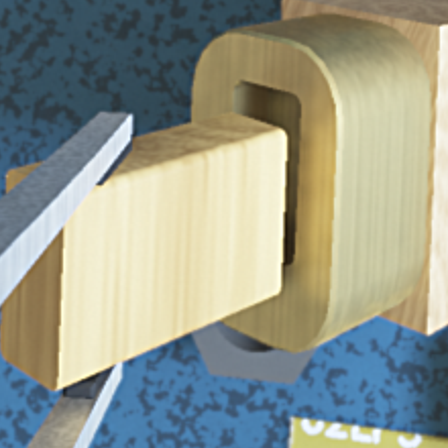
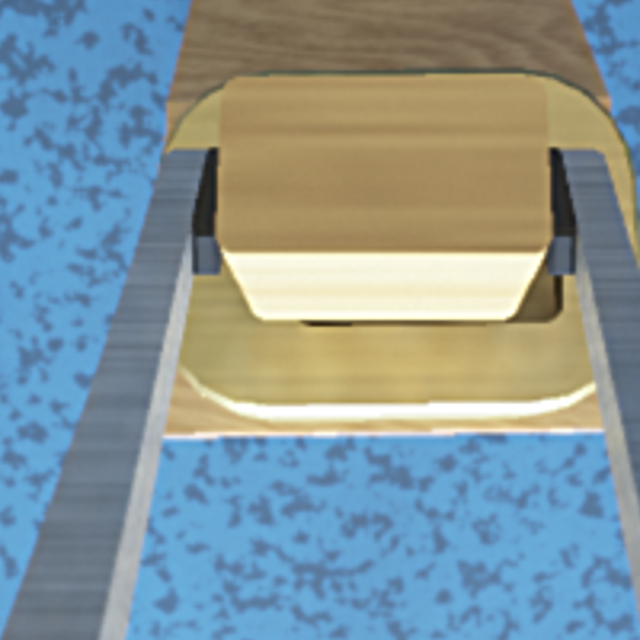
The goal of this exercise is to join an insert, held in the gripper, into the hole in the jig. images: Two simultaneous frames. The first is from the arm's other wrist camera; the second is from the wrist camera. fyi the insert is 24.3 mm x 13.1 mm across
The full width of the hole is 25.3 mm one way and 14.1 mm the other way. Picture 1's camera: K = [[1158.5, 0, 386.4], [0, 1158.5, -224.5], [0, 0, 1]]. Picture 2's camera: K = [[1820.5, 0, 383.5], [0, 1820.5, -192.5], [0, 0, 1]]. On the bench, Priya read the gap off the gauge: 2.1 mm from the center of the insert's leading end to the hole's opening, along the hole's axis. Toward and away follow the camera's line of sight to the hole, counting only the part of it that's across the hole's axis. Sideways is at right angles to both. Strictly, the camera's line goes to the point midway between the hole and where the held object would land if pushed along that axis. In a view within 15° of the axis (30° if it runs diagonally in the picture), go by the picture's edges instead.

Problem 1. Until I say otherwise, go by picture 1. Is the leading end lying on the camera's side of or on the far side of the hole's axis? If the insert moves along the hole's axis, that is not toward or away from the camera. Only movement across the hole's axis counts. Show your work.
Leading end at (252, 201), hole at (263, 171)
Gap along the axis ≈ 2.1 mm
Pushed straight in, it lands at (262, 198)
Its miss has a component of 7.8 px away from the camera
Scale that way ≈ 4.68 px/mm
Offset = 7.8 / 4.68 = 1.7 mm
Final answer: far side
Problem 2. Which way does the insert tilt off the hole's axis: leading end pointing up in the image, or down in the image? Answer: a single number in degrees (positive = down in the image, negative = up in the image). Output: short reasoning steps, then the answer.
Leading end at (252, 201)
30 mm back along its center line: (81, 260)
If it were straight, that would be at (87, 258)
The difference has a component of 0.2 px down in the image
At about 8.17 px/mm, that's 0.2 / 8.17 = 0.0 mm
Its rear end leans asin(0.0 / 30) = 0° that way
Final answer: 0
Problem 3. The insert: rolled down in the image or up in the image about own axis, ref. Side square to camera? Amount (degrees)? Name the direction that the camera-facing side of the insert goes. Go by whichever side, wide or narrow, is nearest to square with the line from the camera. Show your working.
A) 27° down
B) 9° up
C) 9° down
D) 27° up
Across its leading end, its midline runs from (249, 282) to (255, 120)
Square to the camera, that would run from (275, 285) to (230, 120)
So it's rolled about 27° down in the image
Final answer: A
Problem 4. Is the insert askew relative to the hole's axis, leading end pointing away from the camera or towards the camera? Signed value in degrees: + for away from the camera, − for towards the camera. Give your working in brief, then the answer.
Leading end at (252, 201)
30 mm back along its center line: (81, 260)
If it were straight, that would be at (87, 258)
The difference has a component of 6.8 px away from the camera
At about 4.75 px/mm, that's 6.8 / 4.75 = 1.4 mm
Its rear end leans asin(1.4 / 30) = 3° that way, so its leading end points towards the camera
Final answer: -3
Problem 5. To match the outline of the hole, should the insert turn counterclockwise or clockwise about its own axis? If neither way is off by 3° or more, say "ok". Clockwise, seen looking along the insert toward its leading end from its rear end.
ok
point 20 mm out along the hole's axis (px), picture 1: (161, 203)
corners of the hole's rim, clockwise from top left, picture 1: (234, 78), (301, 95), (294, 269), (226, 243)
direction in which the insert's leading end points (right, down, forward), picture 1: [0.65, 0.02, 0.76]
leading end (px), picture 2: (383, 245)
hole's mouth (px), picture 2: (426, 246)
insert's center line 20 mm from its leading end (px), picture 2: (383, 206)
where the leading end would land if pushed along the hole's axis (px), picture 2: (383, 247)
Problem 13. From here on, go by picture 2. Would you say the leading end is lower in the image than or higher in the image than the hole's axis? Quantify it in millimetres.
0.1 mm lower
